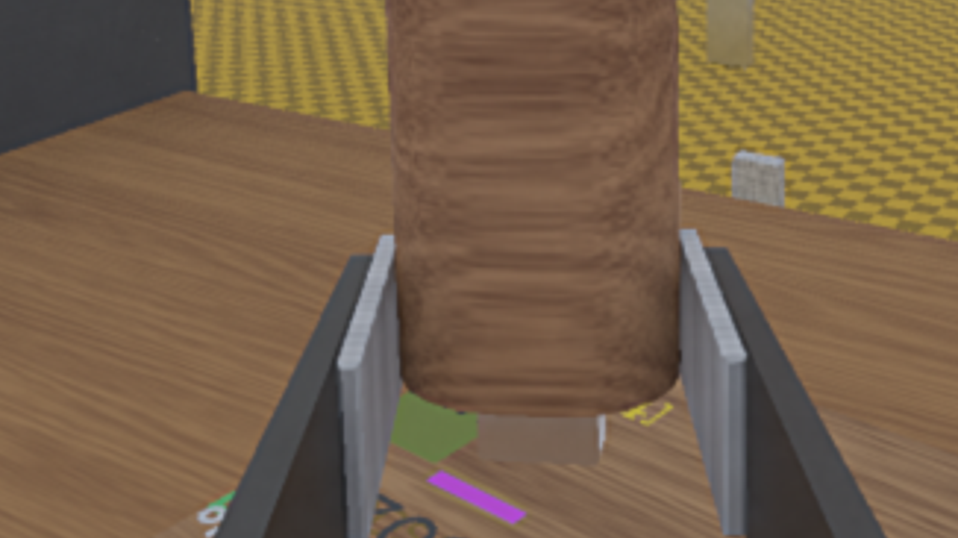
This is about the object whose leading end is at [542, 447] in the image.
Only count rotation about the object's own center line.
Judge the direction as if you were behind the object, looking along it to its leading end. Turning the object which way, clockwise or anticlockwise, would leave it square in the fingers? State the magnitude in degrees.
Anticlockwise, 8 deg
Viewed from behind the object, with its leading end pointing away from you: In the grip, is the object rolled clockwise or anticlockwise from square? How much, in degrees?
Clockwise, 8 deg
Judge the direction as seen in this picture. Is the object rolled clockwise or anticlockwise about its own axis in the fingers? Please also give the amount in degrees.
Clockwise, 8 deg
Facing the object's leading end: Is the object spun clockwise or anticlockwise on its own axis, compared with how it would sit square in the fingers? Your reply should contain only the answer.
Anticlockwise
